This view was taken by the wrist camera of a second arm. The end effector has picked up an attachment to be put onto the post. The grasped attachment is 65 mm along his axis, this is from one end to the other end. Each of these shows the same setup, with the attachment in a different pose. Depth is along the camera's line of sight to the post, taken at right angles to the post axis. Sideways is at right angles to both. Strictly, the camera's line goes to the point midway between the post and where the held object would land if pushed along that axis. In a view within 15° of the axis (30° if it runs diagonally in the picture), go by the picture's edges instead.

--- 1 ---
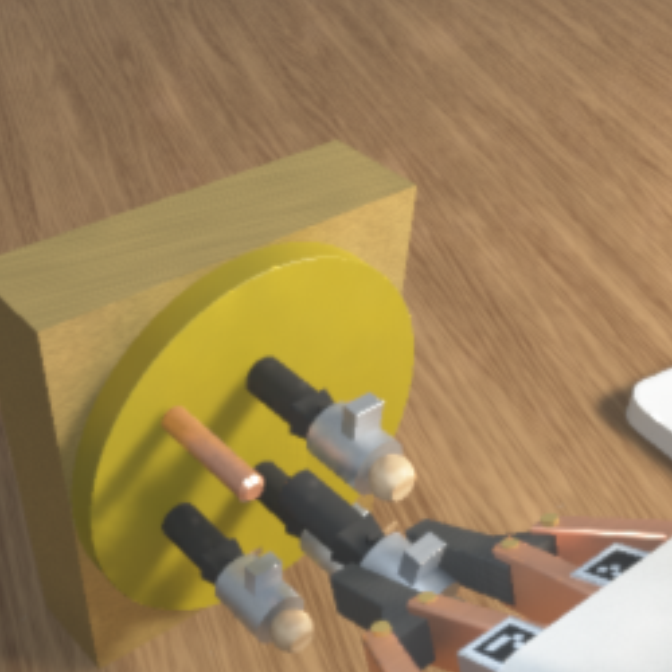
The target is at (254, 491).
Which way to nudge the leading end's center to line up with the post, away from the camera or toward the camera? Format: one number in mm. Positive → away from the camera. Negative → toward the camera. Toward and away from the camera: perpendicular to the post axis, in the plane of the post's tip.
-10

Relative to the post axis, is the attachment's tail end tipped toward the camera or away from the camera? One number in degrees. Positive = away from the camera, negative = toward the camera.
9

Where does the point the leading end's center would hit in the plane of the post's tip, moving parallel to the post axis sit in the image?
(288, 482)

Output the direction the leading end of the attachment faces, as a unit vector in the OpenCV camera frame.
[-0.69, -0.62, 0.36]

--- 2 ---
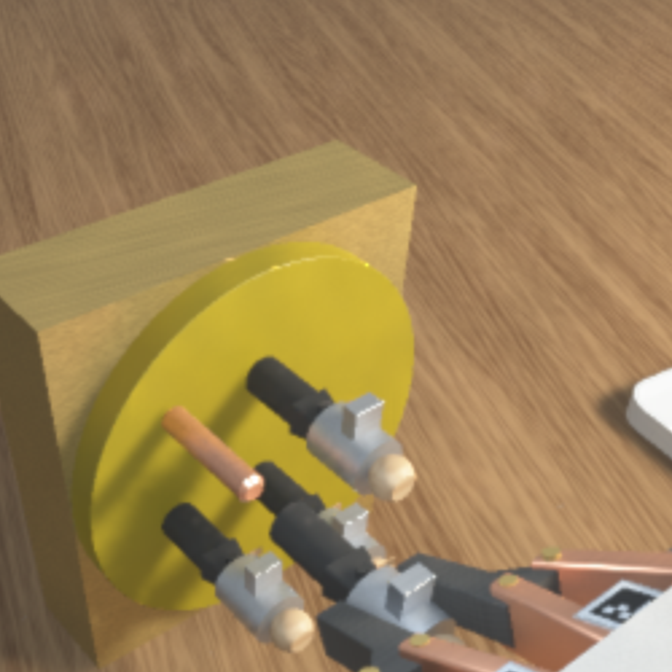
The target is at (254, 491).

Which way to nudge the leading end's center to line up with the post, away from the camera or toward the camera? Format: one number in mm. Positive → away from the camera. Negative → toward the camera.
0

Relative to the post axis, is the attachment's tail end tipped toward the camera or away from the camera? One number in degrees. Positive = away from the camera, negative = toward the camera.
0

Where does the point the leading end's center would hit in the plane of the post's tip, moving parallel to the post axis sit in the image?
(254, 491)

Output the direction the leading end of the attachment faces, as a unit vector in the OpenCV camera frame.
[-0.63, -0.60, 0.50]

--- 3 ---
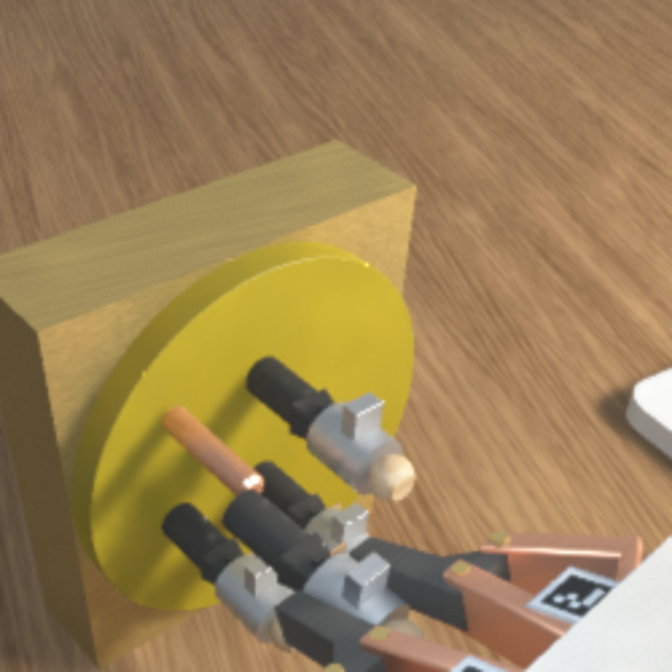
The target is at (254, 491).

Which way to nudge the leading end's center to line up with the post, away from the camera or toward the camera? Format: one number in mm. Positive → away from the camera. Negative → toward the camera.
4

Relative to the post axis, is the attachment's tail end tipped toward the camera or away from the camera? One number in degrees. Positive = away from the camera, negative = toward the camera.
6

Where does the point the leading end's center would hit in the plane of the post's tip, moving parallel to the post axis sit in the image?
(233, 502)

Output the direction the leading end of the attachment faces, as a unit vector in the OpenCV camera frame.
[-0.69, -0.60, 0.40]

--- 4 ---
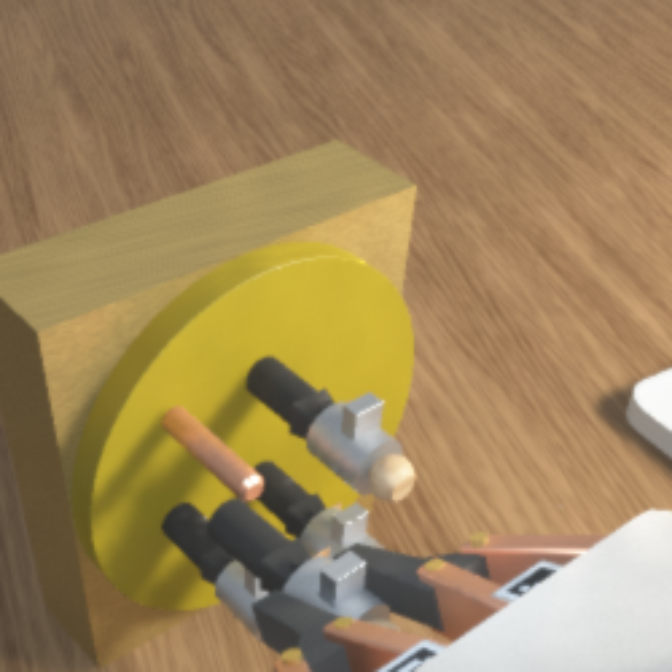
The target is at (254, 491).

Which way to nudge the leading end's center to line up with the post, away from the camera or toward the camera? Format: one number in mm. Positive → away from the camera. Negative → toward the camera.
2

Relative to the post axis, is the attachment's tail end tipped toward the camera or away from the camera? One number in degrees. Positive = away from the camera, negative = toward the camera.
1

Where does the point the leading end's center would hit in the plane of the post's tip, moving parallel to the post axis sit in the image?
(224, 517)

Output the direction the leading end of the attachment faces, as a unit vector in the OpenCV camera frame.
[-0.67, -0.56, 0.49]

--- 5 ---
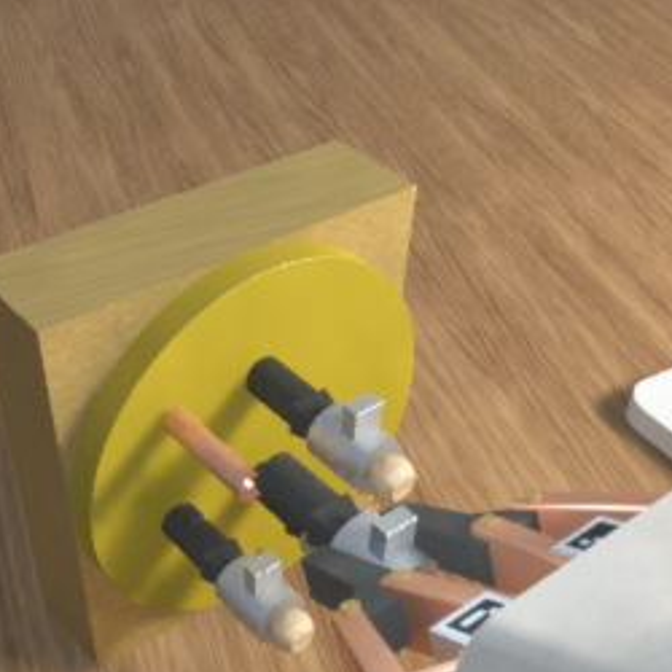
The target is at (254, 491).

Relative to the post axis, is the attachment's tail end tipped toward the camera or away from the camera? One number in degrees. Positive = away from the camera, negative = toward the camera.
0

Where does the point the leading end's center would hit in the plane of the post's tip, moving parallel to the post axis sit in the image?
(269, 468)

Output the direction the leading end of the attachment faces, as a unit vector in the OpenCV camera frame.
[-0.64, -0.59, 0.50]
